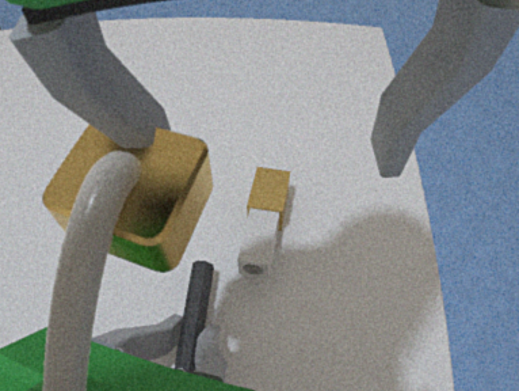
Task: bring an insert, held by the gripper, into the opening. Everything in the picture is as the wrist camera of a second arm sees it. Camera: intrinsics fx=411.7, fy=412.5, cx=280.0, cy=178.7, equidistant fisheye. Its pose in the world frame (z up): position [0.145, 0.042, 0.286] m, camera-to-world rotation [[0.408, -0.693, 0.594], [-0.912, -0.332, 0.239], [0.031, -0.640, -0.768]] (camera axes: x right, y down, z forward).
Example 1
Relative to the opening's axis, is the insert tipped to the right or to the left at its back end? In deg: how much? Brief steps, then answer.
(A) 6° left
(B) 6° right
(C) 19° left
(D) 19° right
Tip at [203, 265]
50 mm back along its center line: [192, 328]
If it were straight, that would be at [185, 327]
The difference has a component of 7.4 px to the right
At about 1.45 px/mm, that's 7.4 / 1.45 = 5.1 mm
Its back end leans asin(5.1 / 50) = 6° that way, so its tip points to the left
Answer: B
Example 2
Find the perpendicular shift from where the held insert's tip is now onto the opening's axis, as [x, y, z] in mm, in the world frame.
[9.5, -35.8, -0.4]
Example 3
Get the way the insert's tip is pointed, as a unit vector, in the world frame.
[0.94, 0.35, 0.02]
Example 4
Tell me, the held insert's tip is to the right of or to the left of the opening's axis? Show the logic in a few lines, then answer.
Tip at [203, 265], opening at [253, 269]
Gap along the axis ≈ 3.9 mm
Pushed straight in, it lands at [204, 260]
Its miss has a component of 49.2 px to the left
Scale that way ≈ 1.35 px/mm
Offset = 49.2 / 1.35 = 36.4 mm
Answer: Left
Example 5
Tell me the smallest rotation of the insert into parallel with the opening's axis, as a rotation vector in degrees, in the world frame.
[0, 1, -6]
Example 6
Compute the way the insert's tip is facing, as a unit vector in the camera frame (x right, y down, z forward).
[0.06, -0.78, 0.62]
